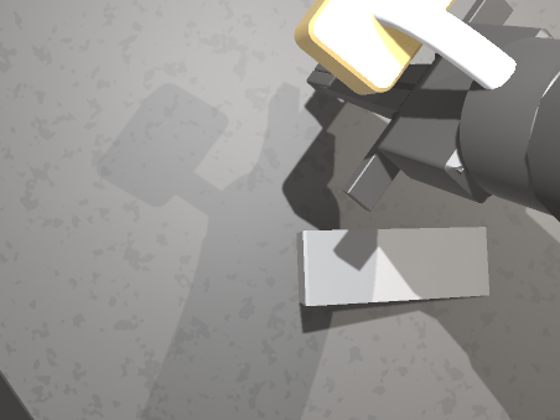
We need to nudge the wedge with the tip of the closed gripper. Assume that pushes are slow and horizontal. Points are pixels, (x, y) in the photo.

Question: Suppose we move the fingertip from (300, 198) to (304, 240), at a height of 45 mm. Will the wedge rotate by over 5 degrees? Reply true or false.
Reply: true
